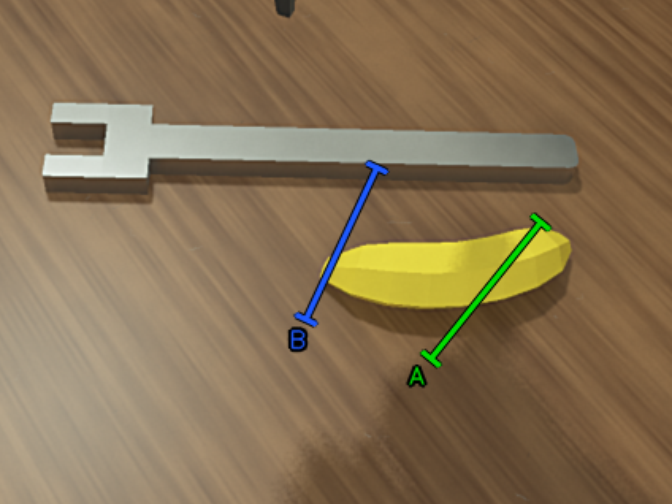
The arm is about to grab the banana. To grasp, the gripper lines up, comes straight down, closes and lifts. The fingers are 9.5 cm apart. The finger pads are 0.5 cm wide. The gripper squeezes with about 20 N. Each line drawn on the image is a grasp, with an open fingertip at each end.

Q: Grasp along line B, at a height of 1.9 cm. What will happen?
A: The fingers miss it, and close on air.
